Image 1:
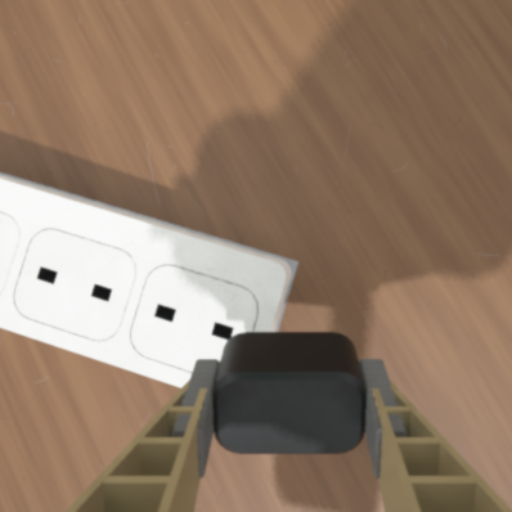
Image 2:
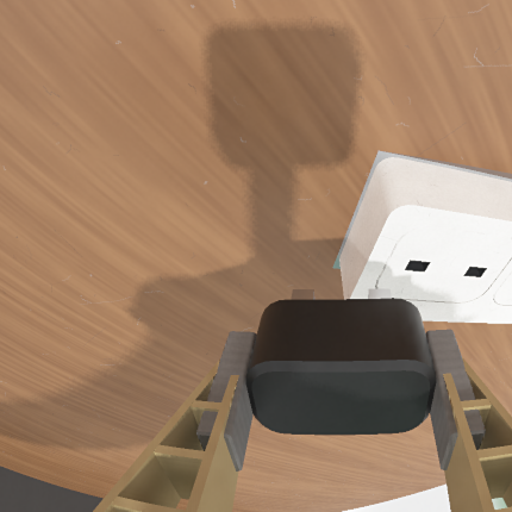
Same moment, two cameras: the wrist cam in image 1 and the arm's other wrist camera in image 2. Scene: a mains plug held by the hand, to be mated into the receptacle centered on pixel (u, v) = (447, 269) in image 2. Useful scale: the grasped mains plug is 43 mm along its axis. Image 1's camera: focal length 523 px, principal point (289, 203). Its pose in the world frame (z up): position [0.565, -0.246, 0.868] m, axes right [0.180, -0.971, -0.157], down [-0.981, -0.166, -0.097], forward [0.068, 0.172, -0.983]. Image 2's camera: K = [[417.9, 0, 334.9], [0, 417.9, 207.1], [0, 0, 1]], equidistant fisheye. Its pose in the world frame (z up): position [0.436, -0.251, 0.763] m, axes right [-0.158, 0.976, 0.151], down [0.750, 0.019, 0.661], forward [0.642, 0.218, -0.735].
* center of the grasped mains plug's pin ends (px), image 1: (289, 337)
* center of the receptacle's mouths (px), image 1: (193, 322)
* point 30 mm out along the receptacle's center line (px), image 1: (166, 336)
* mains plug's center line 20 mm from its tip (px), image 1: (289, 369)
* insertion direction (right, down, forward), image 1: [0.09, 0.08, 0.99]
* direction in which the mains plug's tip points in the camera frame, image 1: [0.00, -0.24, 0.97]
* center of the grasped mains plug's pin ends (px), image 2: (341, 294)
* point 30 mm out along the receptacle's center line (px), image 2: (473, 348)
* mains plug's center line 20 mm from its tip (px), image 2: (341, 338)
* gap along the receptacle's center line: 8.3 mm
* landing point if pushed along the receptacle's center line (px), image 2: (338, 272)
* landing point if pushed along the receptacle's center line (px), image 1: (291, 333)
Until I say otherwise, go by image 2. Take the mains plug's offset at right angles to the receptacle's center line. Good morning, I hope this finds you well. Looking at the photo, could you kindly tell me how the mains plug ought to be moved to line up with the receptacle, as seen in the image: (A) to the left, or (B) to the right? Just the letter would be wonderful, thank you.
B
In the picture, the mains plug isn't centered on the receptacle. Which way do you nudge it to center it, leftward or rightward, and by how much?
Rightward, 33.6 mm
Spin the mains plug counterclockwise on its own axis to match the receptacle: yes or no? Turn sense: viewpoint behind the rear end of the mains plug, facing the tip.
no
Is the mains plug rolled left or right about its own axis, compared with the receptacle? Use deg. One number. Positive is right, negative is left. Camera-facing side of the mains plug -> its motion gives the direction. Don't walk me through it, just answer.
-15.6
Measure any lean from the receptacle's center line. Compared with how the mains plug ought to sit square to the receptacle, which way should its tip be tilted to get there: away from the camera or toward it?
Toward it
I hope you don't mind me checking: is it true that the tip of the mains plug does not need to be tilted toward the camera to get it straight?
No
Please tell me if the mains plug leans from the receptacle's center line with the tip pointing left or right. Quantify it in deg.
0.7° right
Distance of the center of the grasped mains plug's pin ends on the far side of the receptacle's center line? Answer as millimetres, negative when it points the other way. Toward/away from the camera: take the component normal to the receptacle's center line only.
-11.3
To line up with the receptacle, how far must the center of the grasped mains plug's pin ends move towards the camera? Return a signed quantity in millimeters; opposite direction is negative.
-11.3
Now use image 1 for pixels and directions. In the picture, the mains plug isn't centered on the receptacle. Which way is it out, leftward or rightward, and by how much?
Rightward, 35.3 mm
